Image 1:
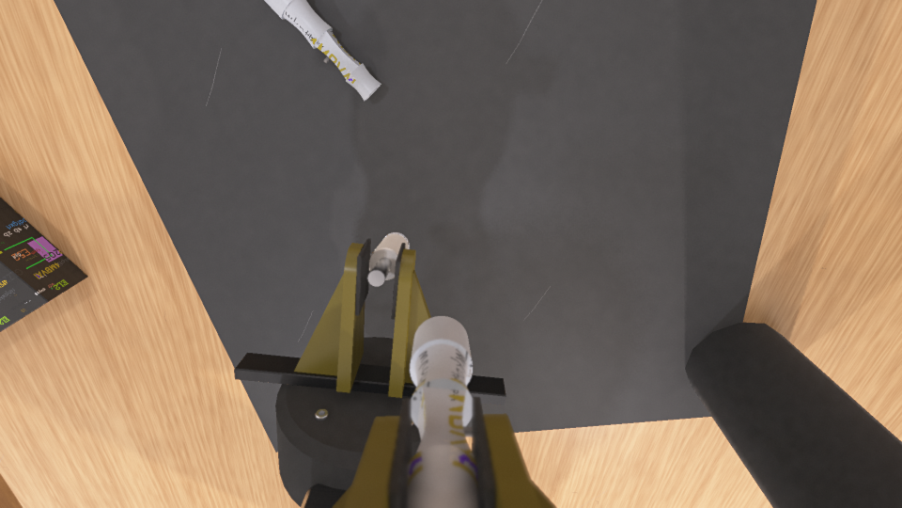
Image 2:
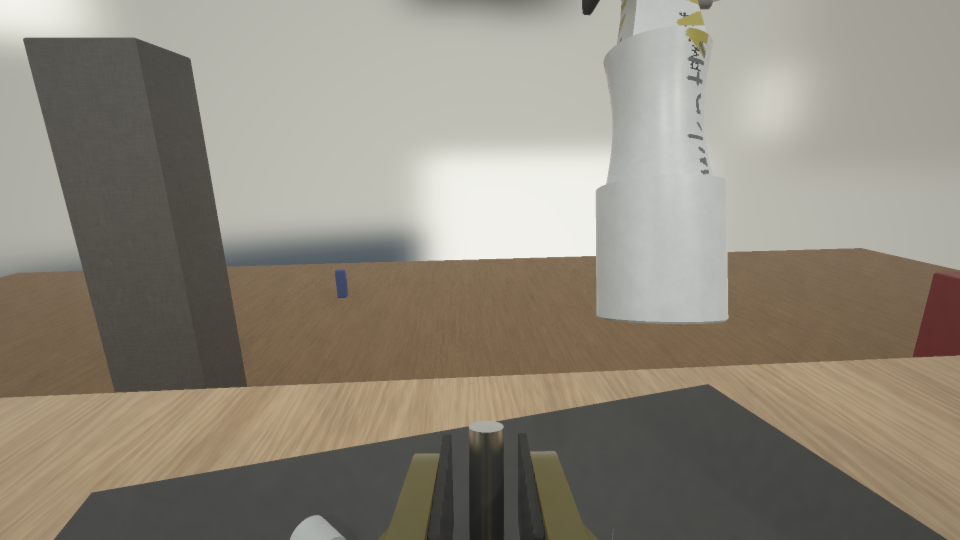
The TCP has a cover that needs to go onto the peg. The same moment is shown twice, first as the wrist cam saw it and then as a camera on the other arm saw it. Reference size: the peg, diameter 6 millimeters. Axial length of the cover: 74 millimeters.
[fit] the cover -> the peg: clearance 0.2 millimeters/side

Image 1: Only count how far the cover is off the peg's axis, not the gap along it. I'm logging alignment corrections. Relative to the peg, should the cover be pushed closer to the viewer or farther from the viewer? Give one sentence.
It should be pushed closer to the viewer.

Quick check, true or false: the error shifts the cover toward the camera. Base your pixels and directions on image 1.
False

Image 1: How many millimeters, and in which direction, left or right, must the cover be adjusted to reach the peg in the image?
26.3 mm, left

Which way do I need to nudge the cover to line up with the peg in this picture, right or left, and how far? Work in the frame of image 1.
Left, 26.3 mm

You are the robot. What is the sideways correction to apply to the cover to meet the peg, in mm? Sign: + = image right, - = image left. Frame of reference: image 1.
-26.3 mm
